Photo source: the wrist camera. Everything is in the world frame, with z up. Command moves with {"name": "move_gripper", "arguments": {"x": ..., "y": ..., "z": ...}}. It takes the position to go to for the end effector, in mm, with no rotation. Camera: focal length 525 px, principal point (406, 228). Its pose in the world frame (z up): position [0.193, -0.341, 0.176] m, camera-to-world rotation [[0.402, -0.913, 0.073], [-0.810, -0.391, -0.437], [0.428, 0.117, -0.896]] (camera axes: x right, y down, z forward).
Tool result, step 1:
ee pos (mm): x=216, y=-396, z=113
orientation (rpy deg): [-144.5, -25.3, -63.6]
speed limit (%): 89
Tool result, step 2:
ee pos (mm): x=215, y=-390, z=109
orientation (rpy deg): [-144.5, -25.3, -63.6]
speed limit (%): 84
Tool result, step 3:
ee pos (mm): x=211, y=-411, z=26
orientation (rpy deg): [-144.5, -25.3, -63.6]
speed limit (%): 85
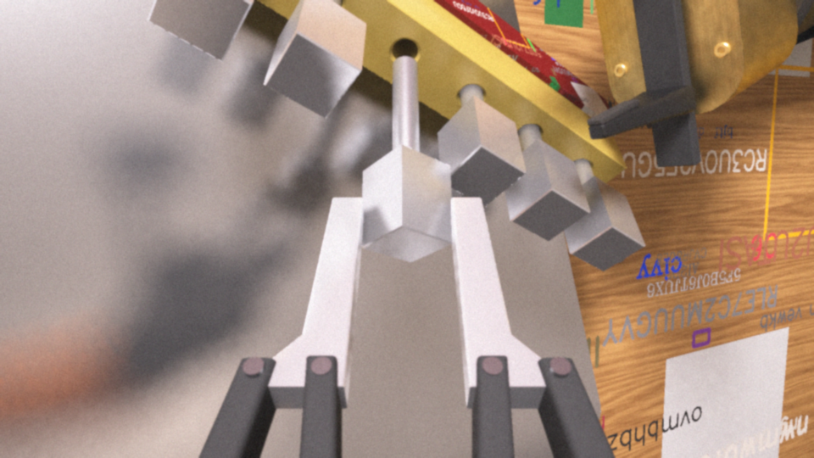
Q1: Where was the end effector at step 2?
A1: x=215, y=-390, z=109

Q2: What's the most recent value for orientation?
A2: [-144.5, -25.3, -63.6]

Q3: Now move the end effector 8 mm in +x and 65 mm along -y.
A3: {"name": "move_gripper", "arguments": {"x": 219, "y": -476, "z": 26}}
